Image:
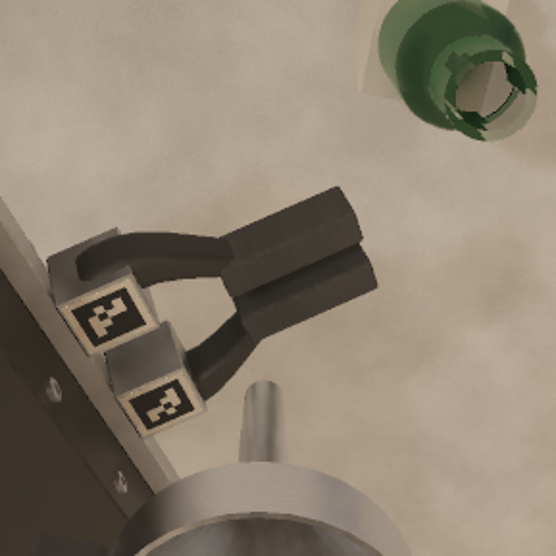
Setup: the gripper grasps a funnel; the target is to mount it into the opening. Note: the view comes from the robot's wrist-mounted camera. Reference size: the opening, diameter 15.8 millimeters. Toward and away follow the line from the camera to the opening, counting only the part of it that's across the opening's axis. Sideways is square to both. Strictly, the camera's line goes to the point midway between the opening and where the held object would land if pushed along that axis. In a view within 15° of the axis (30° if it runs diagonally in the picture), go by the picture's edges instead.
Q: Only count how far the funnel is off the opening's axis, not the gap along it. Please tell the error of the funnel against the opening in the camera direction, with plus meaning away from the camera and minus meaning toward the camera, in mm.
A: +21 mm
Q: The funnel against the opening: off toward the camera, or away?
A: away
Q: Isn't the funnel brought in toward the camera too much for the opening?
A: No
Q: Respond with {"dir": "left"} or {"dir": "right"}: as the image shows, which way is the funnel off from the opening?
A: {"dir": "left"}
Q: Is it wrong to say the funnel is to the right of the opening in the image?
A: Yes
